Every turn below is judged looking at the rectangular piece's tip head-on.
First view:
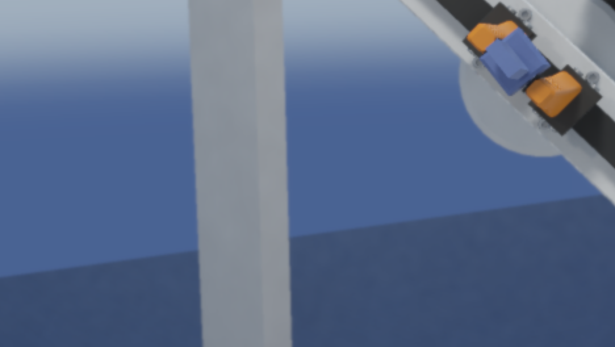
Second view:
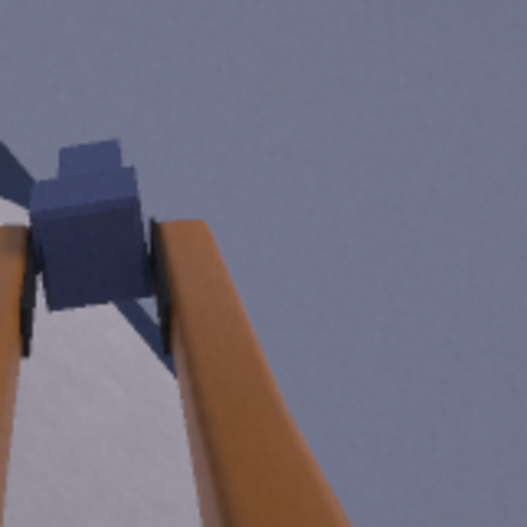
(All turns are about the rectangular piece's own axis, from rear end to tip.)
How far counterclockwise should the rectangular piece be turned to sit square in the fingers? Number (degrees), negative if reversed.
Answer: 7.8
